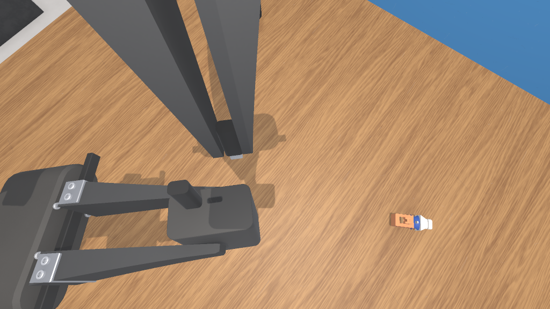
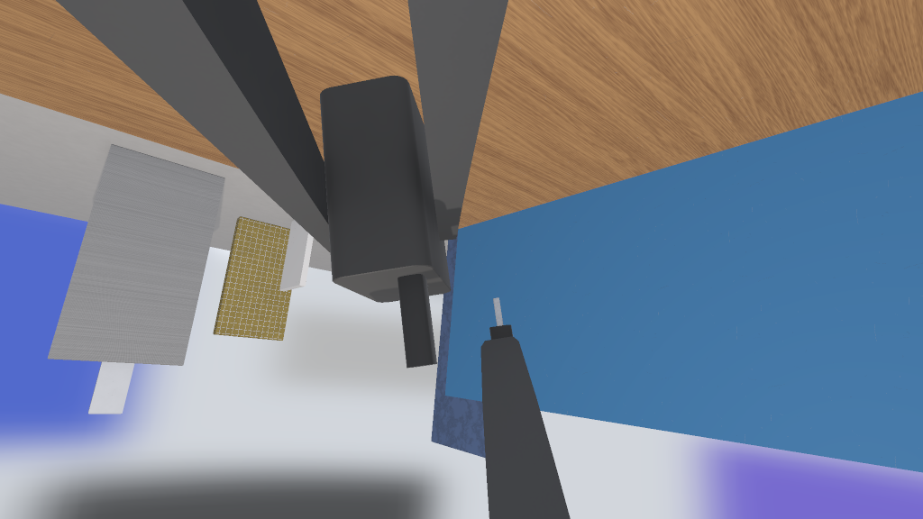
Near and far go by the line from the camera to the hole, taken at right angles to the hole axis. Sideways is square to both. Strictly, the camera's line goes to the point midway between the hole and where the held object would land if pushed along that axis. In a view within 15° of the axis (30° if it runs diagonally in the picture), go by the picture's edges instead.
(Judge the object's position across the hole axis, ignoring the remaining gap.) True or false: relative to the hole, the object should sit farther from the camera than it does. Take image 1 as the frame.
False
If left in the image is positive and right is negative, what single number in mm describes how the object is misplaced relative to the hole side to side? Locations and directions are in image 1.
-23 mm
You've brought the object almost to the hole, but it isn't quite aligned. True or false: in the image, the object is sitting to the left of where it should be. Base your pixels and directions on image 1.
False
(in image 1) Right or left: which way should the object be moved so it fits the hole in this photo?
left
